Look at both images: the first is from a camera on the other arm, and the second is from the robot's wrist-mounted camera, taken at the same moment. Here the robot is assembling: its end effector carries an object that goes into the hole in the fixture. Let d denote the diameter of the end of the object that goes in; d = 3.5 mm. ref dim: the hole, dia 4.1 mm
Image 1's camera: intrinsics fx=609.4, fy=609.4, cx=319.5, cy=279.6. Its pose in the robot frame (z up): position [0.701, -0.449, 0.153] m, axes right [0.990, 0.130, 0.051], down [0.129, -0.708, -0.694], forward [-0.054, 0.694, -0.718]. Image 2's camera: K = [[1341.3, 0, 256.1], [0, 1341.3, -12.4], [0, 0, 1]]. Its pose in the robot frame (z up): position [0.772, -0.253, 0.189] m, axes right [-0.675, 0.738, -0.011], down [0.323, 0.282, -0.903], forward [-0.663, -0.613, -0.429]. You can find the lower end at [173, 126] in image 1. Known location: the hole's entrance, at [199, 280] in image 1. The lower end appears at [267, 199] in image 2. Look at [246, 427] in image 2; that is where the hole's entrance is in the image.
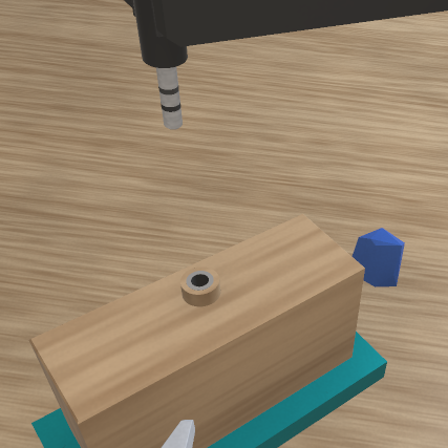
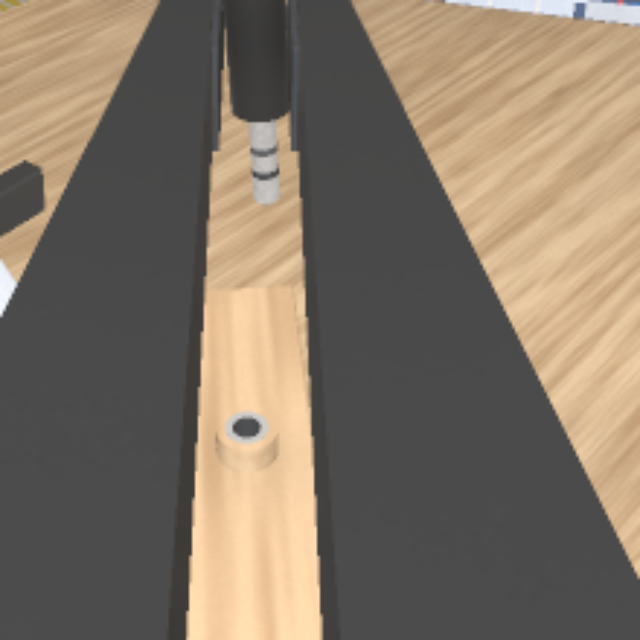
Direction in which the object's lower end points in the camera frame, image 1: [-0.07, 0.66, 0.75]
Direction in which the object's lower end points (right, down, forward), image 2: [0.06, 0.90, 0.42]
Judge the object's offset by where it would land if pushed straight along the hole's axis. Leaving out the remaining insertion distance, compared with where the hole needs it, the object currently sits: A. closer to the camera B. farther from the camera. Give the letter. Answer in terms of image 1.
B
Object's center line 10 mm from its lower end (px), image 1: [167, 77]
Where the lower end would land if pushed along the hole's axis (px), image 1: [193, 271]
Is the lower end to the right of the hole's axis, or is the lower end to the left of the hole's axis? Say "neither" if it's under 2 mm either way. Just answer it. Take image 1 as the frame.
neither
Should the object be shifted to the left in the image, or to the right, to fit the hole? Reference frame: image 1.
It should be shifted to the right.
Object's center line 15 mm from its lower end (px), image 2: [260, 100]
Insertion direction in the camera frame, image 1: [-0.05, 0.69, 0.72]
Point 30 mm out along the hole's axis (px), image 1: [186, 174]
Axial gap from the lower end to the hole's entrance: 39.3 mm
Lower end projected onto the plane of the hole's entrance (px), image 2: [269, 427]
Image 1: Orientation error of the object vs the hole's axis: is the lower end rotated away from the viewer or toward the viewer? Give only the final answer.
Away
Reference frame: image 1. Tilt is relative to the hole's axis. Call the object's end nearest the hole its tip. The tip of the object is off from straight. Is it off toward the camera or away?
away
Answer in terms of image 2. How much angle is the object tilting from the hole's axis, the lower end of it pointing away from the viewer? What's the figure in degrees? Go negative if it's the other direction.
0
